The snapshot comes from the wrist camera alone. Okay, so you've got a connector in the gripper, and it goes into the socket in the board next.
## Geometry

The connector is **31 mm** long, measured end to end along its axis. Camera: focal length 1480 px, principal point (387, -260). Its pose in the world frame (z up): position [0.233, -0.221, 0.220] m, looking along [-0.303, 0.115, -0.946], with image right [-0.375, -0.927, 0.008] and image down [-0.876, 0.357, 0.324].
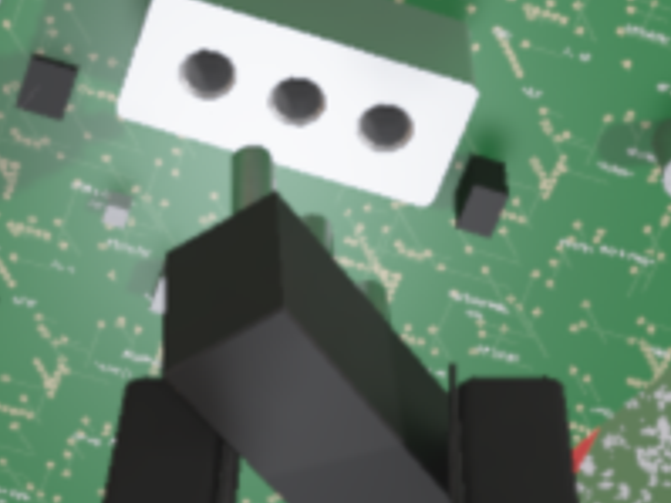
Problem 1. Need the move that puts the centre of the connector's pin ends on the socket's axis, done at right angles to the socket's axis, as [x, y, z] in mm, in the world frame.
[1.4, 2.5, 0.0]
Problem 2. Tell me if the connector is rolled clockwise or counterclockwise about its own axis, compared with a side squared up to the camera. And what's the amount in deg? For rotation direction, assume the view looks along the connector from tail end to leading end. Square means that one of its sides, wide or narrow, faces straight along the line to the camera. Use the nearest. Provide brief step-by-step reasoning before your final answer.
Across its leading end, its midline runs from (294, 239) to (327, 221)
Square to the camera, that would run from (291, 232) to (330, 227)
So it's rolled about 28° counterclockwise
So: Counterclockwise, 28°
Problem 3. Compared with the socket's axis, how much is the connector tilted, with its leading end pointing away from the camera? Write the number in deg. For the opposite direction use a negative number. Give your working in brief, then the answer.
If it were straight, the connector would be seen about 37° from end-on
It's seen about 42° from end-on
Its tail end leans 42 - 37 = 5° farther from the camera, so its leading end points closer to the camera
So: -5
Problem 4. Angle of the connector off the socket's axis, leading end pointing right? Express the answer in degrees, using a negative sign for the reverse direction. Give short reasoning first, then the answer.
Leading end at (311, 230)
30 mm back along its center line: (331, 453)
If it were straight, that would be at (297, 435)
The difference has a component of 35.6 px right
At about 10.71 px/mm, that's 35.6 / 10.71 = 3.3 mm
Its tail end leans asin(3.3 / 30) = 6° that way, so its leading end points left
So: -6
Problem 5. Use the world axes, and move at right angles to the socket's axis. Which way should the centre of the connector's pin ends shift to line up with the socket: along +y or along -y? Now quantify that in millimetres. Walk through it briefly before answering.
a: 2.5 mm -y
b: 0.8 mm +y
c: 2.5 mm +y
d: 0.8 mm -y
Move right ≈ -2.9 mm, along [-0.45, -0.89, 0.00]
Move farther from the camera ≈ -0.1 mm, along [-0.89, 0.45, 0.00]
y: -2.9 × -0.89 + -0.1 × 0.45 = 2.5 mm
So: c
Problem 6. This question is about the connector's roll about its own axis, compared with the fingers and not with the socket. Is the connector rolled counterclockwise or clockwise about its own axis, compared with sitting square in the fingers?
Counterclockwise
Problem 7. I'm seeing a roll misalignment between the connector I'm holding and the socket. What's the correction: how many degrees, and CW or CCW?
39° CCW
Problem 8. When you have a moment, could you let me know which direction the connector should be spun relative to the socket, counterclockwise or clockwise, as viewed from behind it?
Counterclockwise
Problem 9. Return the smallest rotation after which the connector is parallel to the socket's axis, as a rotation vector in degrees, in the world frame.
[-4, 6, 0]
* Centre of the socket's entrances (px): (297, 101)
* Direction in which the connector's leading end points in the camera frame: [-0.11, -0.39, 0.91]
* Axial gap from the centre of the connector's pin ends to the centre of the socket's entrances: 25.5 mm
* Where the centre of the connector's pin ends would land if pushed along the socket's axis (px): (319, 103)
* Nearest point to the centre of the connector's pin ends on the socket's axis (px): (285, 228)
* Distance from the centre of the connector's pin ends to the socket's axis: 2.9 mm
